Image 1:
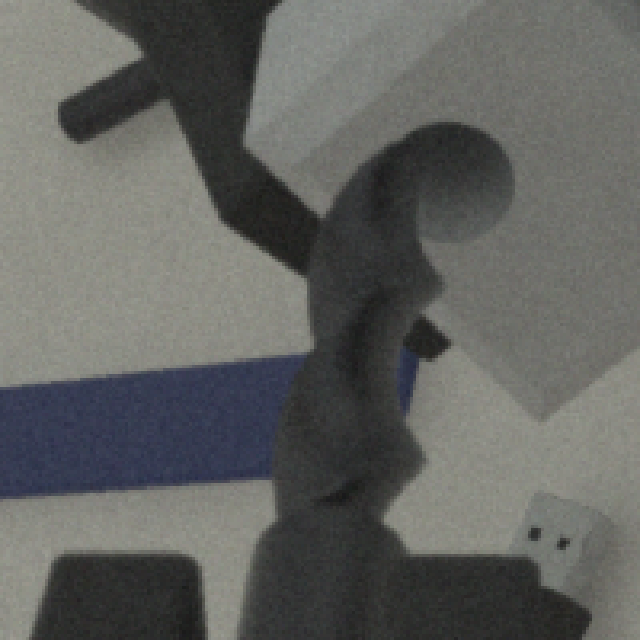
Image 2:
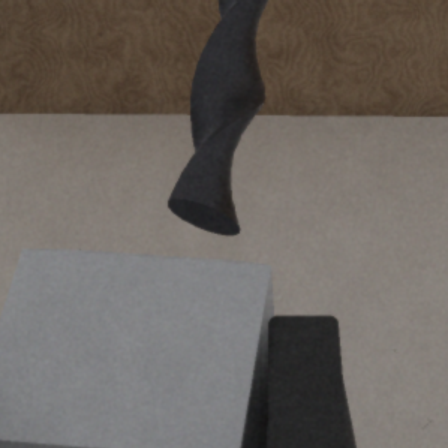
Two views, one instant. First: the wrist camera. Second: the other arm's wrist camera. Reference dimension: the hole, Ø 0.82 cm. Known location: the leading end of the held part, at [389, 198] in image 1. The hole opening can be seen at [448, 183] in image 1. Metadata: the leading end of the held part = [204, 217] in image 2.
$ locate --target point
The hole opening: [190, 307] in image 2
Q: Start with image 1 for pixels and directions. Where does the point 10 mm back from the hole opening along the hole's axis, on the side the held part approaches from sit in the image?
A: [445, 260]
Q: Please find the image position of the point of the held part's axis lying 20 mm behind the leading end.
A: [365, 359]
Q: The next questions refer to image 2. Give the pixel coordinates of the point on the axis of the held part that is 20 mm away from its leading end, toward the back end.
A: [233, 70]
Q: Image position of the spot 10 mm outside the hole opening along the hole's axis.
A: [206, 229]
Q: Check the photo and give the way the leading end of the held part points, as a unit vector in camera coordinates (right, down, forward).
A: [-0.12, 0.84, -0.53]
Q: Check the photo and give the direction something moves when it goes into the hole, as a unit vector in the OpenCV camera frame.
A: [-0.13, 0.82, -0.56]
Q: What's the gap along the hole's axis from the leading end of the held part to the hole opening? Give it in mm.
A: 8 mm
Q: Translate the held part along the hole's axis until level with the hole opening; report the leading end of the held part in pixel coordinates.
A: [191, 278]
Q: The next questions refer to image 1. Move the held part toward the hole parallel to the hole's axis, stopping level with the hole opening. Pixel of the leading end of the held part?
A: [394, 141]
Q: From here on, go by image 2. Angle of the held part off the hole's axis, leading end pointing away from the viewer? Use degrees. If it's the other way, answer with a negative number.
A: +2.2
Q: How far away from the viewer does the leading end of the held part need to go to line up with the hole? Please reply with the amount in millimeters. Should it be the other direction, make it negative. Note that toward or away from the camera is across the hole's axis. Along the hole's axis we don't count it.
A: +4
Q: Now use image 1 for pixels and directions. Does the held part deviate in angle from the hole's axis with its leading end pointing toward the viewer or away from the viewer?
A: away
